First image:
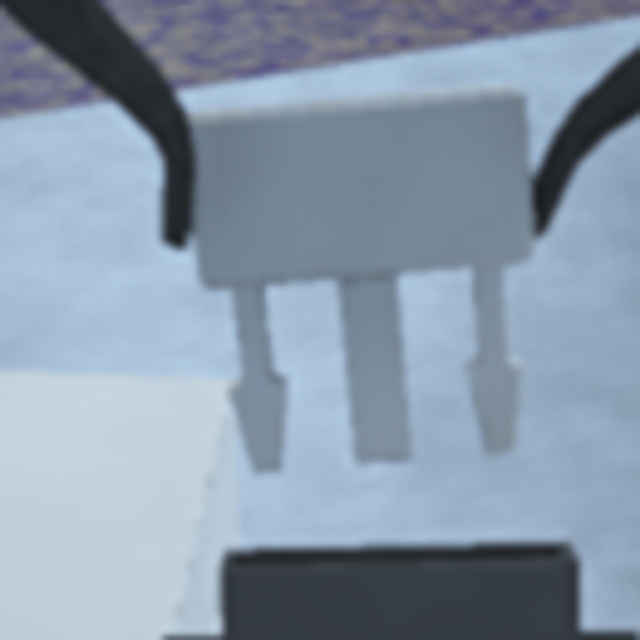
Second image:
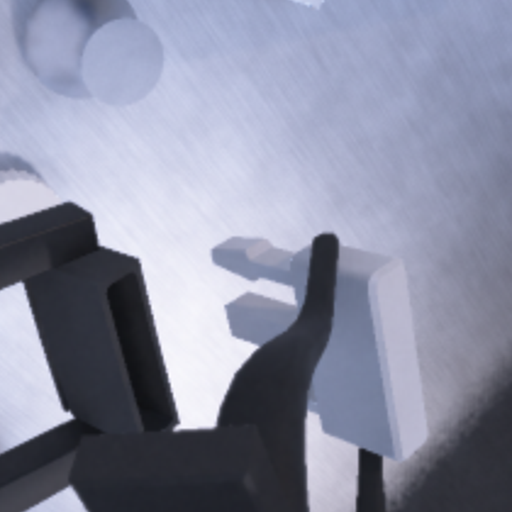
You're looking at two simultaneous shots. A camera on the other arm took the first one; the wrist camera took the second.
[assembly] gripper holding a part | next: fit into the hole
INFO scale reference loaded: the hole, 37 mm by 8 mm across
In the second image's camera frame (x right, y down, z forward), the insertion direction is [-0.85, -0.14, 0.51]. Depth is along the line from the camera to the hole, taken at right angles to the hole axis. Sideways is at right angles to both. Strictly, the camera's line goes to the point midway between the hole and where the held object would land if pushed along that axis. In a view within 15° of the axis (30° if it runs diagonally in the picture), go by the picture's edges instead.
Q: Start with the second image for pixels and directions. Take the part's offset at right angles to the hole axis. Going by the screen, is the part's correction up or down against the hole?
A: The correction is down on the screen.

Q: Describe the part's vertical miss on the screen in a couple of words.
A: Too far up

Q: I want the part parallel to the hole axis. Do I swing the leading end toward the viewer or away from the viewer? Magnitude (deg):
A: 6° toward

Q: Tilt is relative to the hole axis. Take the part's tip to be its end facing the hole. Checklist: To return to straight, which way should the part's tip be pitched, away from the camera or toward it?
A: The tip should be pitched 6° toward the camera.

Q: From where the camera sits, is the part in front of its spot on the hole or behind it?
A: behind

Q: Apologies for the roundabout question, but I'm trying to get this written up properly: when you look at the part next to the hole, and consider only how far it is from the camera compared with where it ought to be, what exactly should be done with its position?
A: Move it closer to the camera

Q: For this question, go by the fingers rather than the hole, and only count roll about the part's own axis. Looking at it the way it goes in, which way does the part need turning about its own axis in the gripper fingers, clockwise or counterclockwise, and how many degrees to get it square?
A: 10° counterclockwise

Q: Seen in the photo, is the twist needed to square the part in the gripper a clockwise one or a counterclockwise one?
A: It's a counterclockwise twist.
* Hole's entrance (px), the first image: x=398, y=554
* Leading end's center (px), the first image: x=383, y=456
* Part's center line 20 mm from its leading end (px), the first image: x=369, y=294
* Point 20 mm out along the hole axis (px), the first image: x=395, y=378
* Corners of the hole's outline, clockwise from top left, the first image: x=237, y=550, x=557, y=543, x=565, y=559, x=233, y=566
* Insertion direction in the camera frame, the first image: [0.02, 0.96, 0.27]
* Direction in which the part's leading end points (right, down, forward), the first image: [0.08, 0.93, 0.35]
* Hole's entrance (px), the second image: x=141, y=359
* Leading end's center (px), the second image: x=238, y=313
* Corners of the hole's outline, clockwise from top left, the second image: x=104, y=288, x=135, y=268, x=174, y=421, x=147, y=442
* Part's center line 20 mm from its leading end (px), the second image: x=309, y=336
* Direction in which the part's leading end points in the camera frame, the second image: [-0.79, -0.11, 0.60]
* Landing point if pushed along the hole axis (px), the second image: x=210, y=303
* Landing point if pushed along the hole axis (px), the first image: x=384, y=517
